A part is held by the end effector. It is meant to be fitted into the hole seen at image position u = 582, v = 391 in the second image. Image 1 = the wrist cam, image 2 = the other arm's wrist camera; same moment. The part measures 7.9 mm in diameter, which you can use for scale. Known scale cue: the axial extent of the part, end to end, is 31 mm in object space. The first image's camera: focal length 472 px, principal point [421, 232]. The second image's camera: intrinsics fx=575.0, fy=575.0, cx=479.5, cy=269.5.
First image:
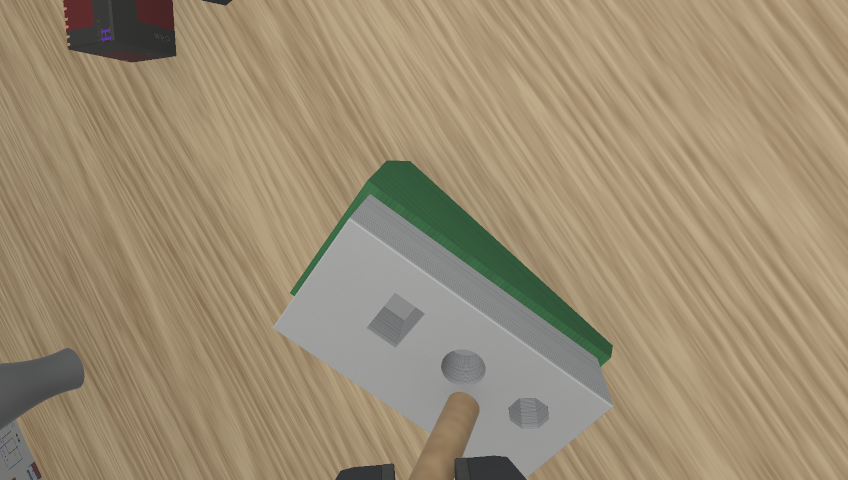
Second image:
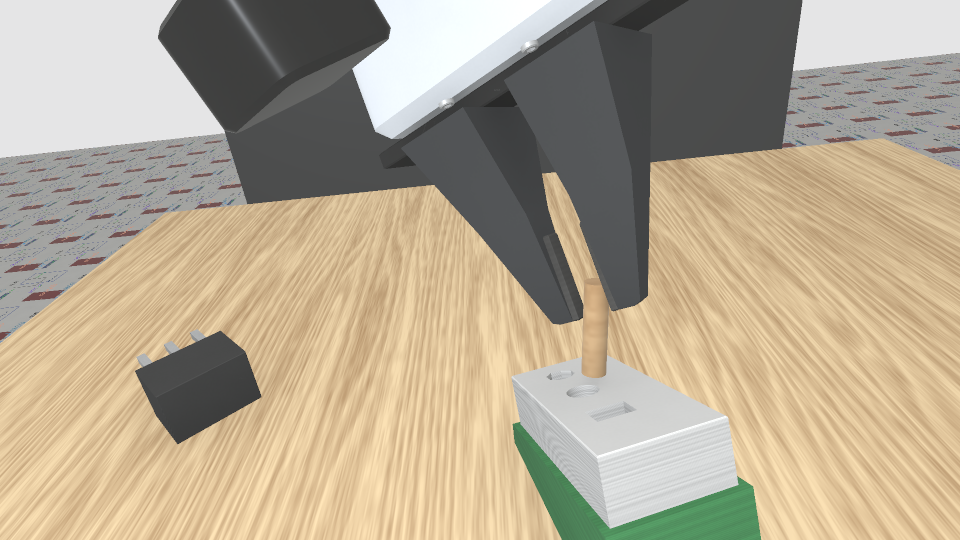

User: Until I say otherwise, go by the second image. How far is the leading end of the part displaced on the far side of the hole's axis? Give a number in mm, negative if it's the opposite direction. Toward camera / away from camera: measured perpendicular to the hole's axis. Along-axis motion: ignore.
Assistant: 7.3
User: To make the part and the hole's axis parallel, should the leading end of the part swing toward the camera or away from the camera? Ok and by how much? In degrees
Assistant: toward, 7°
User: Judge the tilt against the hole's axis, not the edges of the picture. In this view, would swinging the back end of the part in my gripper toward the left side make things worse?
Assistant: No
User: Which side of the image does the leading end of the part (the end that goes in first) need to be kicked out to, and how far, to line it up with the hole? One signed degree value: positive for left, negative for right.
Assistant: -11°
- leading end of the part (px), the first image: [463, 406]
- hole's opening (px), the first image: [463, 368]
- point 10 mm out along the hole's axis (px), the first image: [460, 397]
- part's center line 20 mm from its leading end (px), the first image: [434, 473]
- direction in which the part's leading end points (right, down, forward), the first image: [0.36, -0.34, 0.87]
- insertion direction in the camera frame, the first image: [0.14, -0.35, 0.92]
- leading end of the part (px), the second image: [593, 372]
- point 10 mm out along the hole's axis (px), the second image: [577, 360]
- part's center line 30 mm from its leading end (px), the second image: [596, 283]
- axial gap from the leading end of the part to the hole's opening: 2.9 mm
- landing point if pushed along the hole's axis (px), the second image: [595, 381]
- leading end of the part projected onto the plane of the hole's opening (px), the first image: [463, 397]
